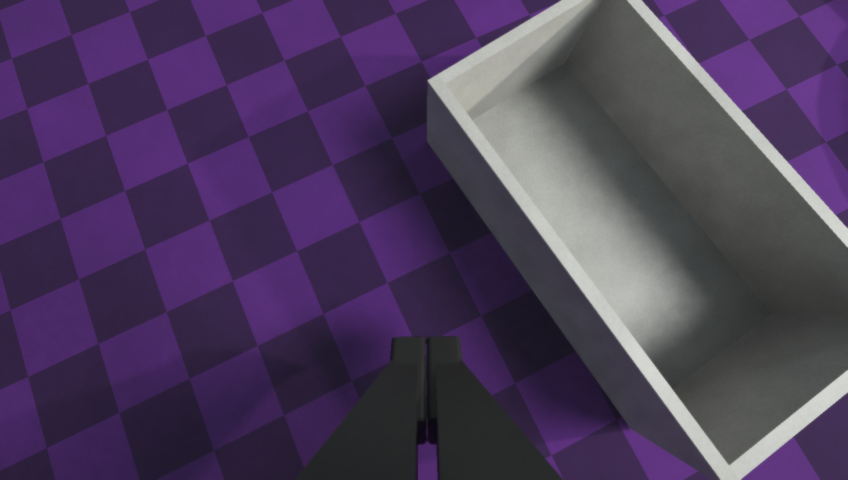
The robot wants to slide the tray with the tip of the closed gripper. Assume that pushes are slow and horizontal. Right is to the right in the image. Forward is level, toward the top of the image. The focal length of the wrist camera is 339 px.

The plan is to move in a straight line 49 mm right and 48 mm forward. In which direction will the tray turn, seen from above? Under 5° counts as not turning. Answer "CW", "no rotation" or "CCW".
CW

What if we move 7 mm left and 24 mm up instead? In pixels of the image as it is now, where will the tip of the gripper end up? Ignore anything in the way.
[394, 364]

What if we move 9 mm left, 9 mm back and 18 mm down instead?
[401, 367]
